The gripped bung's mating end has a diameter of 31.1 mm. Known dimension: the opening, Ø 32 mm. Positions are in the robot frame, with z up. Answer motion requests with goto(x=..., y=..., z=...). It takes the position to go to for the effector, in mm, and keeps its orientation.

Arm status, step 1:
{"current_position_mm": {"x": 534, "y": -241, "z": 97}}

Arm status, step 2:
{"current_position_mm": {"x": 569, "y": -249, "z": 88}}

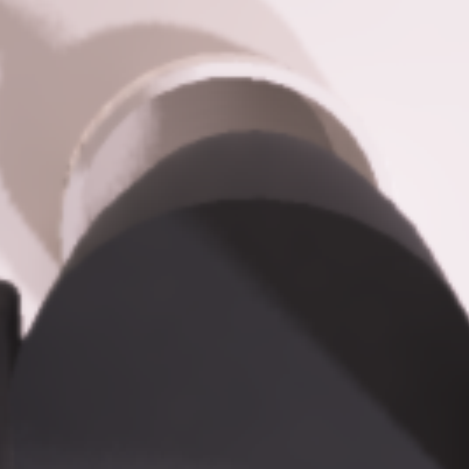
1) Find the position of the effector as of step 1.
{"x": 534, "y": -241, "z": 97}
